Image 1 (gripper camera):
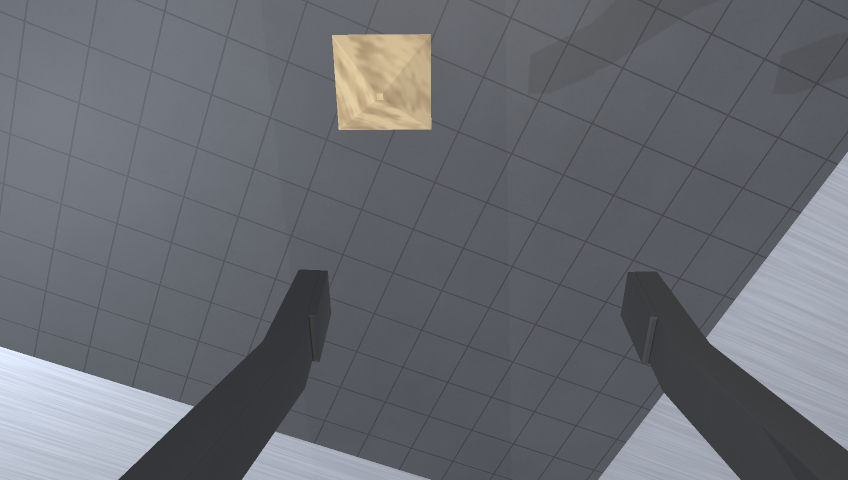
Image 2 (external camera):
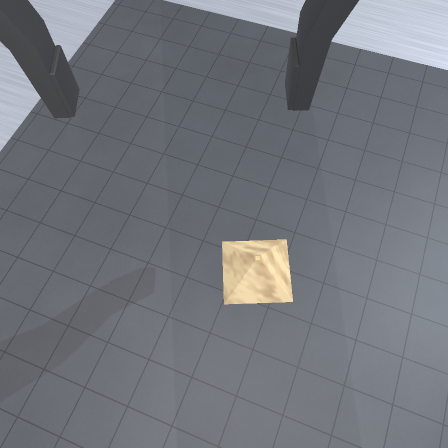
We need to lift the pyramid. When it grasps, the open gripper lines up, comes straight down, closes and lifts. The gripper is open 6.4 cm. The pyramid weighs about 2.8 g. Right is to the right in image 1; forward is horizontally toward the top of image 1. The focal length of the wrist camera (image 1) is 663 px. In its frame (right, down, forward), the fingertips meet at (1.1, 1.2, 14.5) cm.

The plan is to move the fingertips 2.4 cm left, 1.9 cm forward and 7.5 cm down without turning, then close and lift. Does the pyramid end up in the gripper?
No

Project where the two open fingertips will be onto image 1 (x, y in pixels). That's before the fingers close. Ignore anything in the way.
(281, 105) and (491, 105)
